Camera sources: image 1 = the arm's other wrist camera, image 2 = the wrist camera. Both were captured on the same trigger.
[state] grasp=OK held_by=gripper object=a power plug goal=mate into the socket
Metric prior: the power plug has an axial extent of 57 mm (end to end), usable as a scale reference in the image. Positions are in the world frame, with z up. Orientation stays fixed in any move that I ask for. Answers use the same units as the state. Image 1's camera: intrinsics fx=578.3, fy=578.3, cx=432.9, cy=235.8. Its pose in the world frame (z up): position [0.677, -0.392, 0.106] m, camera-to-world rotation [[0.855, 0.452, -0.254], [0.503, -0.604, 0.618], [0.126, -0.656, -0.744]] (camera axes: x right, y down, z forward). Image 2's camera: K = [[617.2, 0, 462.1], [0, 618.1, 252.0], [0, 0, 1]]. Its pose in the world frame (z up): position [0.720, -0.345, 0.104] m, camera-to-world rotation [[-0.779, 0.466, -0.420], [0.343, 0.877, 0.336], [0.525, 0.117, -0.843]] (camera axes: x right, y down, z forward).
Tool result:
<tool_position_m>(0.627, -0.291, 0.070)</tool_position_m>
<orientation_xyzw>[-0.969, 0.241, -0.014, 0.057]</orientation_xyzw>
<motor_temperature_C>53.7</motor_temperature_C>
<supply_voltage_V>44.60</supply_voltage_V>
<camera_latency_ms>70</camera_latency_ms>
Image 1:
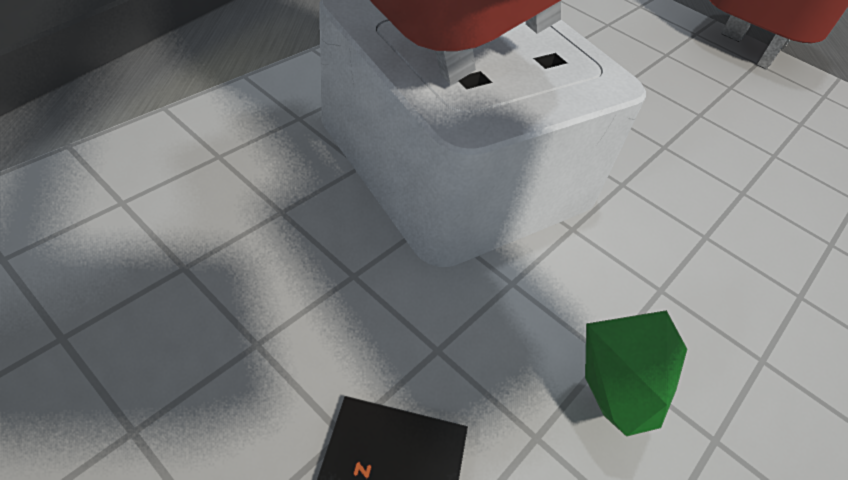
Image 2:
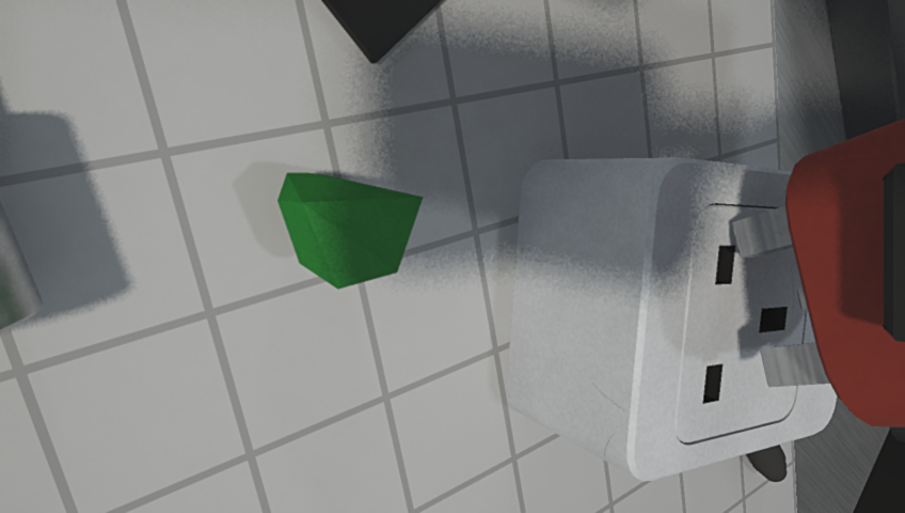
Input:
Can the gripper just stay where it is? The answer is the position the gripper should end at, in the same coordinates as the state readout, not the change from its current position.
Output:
(0.627, -0.291, 0.070)
